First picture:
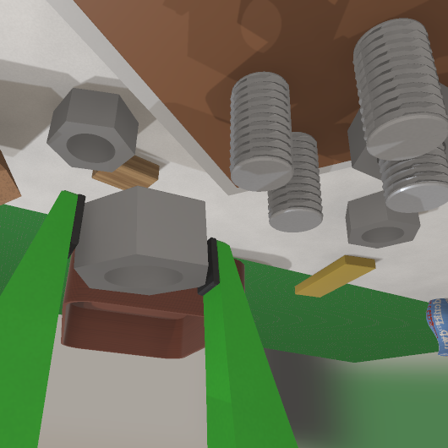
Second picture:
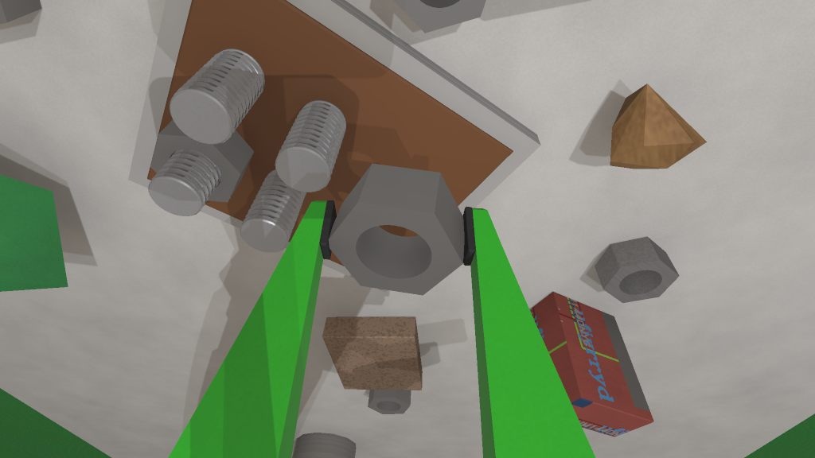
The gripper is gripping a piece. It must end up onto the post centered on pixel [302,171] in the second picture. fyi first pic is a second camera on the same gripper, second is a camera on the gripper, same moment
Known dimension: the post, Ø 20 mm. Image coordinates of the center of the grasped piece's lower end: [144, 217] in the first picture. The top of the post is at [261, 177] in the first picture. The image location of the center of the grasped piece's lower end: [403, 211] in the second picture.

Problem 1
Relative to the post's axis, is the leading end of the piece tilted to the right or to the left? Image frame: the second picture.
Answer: Right
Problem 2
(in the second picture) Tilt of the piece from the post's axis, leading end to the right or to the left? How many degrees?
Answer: Right, 5 degrees
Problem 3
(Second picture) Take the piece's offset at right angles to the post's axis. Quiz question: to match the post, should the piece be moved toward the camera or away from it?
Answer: Away from it
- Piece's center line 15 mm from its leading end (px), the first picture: [143, 270]
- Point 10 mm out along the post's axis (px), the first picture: [262, 204]
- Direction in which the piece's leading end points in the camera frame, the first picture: [0.00, -0.93, 0.37]
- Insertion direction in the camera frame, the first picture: [0.08, -0.91, 0.41]
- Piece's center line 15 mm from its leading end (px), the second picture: [394, 248]
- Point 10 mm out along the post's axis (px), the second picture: [295, 189]
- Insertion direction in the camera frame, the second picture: [0.05, -0.68, 0.73]
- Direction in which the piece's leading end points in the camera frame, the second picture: [0.15, -0.67, 0.73]
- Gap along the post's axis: 22.9 mm
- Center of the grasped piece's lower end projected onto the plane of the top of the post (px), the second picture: [407, 167]
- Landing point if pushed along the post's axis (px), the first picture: [151, 148]
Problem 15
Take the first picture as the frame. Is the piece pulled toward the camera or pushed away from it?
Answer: pulled
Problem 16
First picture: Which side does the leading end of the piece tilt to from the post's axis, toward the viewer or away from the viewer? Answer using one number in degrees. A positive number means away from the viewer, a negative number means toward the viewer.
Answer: -3
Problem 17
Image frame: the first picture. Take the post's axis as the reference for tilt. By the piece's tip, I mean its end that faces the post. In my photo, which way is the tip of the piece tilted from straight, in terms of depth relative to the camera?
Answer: Toward the camera
